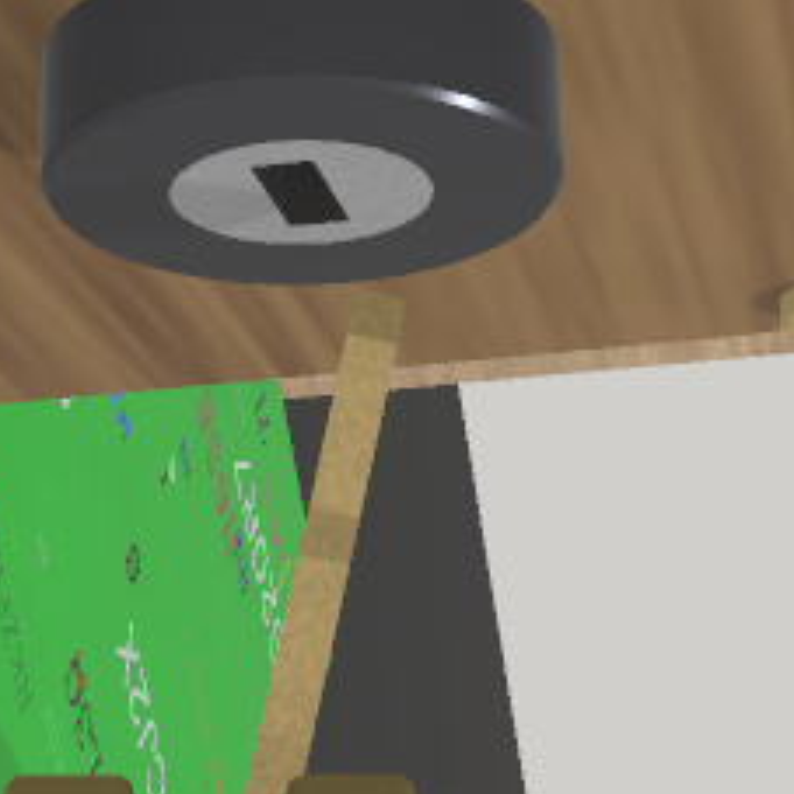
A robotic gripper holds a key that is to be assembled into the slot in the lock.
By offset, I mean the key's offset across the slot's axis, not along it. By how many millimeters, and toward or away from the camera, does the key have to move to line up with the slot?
1 mm toward the camera.
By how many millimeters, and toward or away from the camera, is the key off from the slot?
1 mm away from the camera.
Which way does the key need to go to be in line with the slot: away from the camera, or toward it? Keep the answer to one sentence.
It needs to go toward the camera.
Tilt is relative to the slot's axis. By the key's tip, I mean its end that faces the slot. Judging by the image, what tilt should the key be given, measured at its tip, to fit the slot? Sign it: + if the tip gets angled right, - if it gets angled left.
-13°
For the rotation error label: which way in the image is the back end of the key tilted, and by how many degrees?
Left, 13°
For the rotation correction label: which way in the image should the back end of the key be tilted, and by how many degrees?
Right, 13°
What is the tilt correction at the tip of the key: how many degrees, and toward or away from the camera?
3° away from the camera
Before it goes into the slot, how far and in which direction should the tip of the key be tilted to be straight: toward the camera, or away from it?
3° away from the camera
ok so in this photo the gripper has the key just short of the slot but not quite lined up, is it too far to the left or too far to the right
too far to the right
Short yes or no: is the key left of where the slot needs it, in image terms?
No
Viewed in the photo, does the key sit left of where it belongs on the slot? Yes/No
No
